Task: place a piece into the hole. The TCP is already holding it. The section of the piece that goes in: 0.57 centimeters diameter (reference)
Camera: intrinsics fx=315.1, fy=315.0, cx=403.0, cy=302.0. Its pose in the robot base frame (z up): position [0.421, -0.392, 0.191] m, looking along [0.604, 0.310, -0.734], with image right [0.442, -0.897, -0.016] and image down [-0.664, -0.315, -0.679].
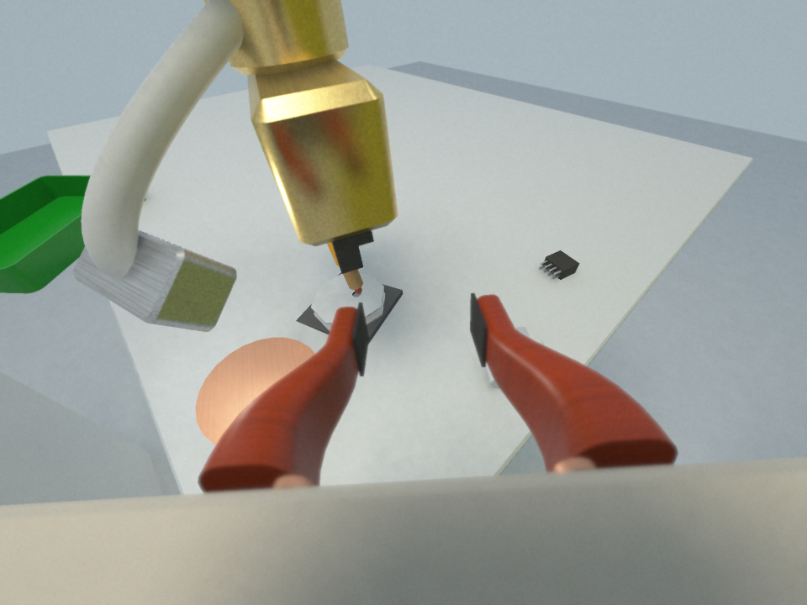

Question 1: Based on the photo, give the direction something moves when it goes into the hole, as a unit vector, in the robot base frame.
[0.00, -0.07, -1.00]
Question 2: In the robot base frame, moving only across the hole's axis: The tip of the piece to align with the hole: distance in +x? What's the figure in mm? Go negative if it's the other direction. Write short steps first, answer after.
Move right ≈ -2.3 mm, along [0.67, -0.74, 0.05]
Move away from the camera ≈ 3.5 mm, along [0.75, 0.66, -0.05]
x: -2.3 × 0.67 + 3.5 × 0.75 = 1.1 mm
So: 1.1
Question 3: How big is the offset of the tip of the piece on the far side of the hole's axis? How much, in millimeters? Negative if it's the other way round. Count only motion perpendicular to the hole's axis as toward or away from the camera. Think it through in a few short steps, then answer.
Tip at x=359, y=292, hole at x=356, y=293
Gap along the axis ≈ 4.3 mm
Pushed straight in, it lands at x=360, y=296
Its miss has a component of 3.0 px towards the camera
Scale that way ≈ 0.86 px/mm
Offset = 3.0 / 0.86 = 3.5 mm
So: -3.5
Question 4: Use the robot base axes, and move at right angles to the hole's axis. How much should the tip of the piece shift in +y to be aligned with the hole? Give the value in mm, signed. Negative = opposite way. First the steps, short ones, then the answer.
Move right ≈ -2.3 mm, along [0.67, -0.74, 0.05]
Move away from the camera ≈ 3.5 mm, along [0.75, 0.66, -0.05]
y: -2.3 × -0.74 + 3.5 × 0.66 = 4.0 mm
So: 4.0
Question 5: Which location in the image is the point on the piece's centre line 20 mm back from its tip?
x=350, y=272
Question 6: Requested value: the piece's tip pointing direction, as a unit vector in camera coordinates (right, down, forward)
[0.21, 0.68, 0.70]
